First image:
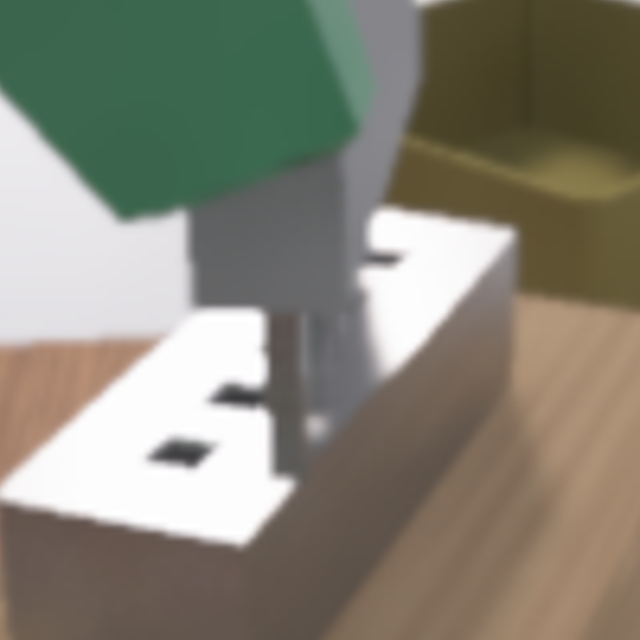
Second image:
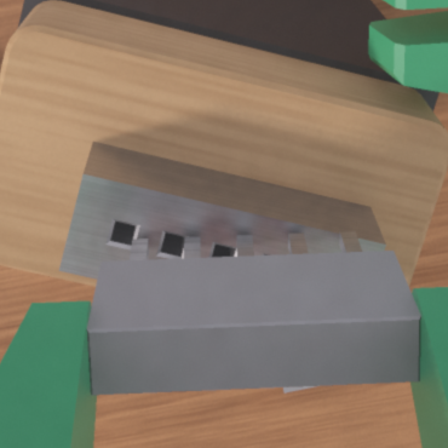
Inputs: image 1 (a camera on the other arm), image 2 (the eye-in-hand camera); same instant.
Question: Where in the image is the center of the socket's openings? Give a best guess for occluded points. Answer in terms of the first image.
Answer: x=291, y=345

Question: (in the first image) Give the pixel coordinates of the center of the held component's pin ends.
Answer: x=326, y=354

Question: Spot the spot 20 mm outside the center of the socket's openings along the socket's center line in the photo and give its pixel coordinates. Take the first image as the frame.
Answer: x=280, y=79

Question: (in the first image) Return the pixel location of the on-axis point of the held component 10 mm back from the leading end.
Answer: x=322, y=222

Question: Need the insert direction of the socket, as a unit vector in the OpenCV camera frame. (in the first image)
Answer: [-0.04, 0.93, 0.36]

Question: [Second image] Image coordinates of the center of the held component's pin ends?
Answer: x=244, y=242

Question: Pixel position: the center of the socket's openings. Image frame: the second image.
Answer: x=223, y=257

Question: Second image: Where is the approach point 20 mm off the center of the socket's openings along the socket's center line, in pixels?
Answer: x=226, y=328

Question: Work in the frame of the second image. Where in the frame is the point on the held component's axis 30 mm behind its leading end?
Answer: x=255, y=354

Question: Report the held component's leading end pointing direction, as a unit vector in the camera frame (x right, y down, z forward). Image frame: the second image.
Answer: [-0.03, -0.20, 0.98]

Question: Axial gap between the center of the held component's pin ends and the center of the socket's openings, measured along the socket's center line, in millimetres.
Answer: 1.0 mm

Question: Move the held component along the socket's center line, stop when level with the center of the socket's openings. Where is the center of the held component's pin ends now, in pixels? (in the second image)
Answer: x=244, y=239

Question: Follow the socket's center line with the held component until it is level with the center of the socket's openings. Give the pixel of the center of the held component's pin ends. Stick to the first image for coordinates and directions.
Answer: x=326, y=367

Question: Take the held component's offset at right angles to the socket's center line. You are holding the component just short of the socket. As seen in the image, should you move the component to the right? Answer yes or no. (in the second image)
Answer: No

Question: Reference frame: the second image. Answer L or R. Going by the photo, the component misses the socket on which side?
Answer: R

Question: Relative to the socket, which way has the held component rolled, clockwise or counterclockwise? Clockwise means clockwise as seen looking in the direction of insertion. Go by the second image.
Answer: counterclockwise

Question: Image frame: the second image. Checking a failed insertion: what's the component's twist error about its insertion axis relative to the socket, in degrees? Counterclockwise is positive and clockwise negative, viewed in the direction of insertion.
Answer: 16.2°

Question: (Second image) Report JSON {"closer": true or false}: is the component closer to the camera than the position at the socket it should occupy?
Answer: {"closer": true}

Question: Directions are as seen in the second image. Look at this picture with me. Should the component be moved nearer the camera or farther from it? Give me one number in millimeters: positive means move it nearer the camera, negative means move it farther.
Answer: -2.9 mm

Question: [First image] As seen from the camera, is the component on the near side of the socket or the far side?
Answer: near

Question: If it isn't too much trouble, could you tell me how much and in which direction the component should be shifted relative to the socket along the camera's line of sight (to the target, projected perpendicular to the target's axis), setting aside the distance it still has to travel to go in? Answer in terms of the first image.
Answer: 3.8 mm away from the camera
